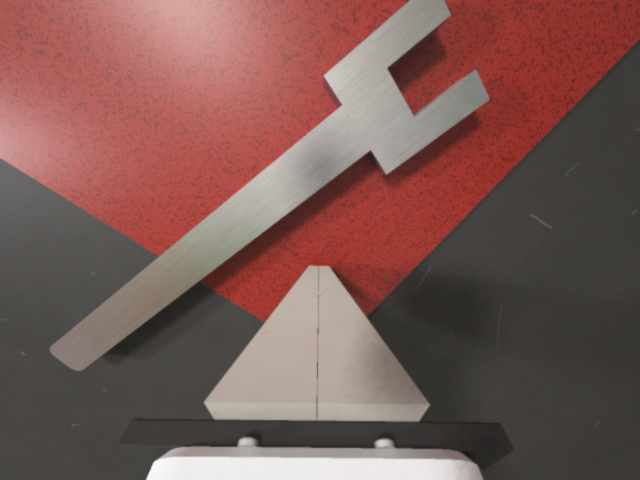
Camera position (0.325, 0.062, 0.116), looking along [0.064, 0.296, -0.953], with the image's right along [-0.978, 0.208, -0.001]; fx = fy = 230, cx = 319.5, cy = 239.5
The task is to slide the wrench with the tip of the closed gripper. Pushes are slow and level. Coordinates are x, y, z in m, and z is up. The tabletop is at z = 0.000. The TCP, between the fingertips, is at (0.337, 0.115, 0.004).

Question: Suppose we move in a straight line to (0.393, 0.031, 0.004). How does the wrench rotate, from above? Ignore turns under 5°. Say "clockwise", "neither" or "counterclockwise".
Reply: counterclockwise

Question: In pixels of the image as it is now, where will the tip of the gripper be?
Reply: (154, 128)

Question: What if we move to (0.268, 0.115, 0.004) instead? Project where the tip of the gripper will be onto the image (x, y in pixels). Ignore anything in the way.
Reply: (450, 248)

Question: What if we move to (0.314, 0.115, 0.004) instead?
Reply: (362, 265)
